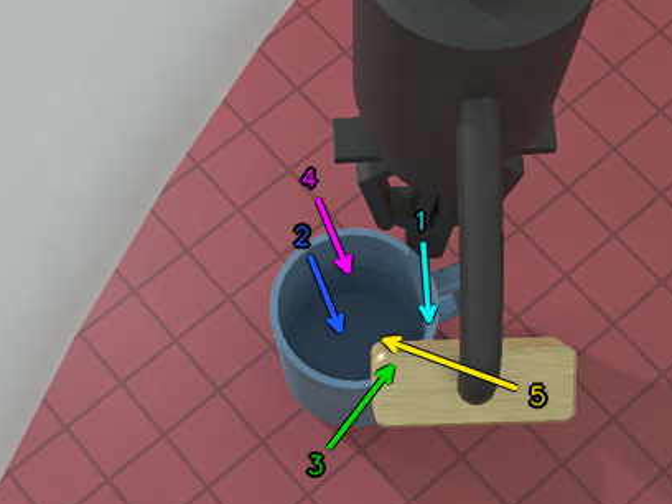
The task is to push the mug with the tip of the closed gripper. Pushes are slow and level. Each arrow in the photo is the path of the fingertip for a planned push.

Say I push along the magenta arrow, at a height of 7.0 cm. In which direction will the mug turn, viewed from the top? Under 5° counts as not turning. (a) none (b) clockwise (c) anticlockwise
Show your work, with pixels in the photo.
The push goes from (318, 200) to (348, 271).
In the photo, it goes mostly down.
The center of mass is at (364, 333). Projected to the push's height, it's at (365, 312).
The push's line passes through the center of mass.
Pushing down, through the center of mass, slides it with almost no turn.
Answer: a
